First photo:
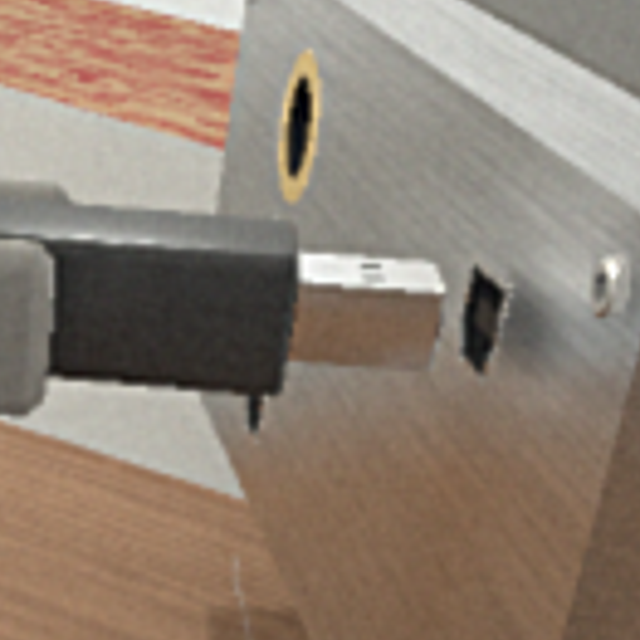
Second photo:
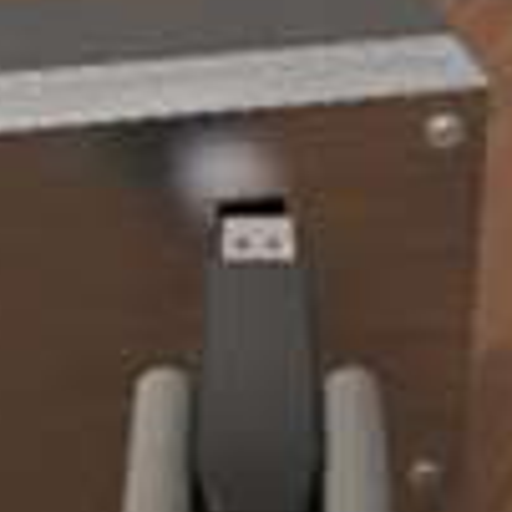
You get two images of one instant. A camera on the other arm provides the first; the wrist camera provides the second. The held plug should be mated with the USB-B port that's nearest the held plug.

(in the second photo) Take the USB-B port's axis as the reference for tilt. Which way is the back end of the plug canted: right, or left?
It's canted left.

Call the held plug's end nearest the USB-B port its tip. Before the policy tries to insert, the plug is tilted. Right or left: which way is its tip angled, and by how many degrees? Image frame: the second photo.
Right, 11 degrees
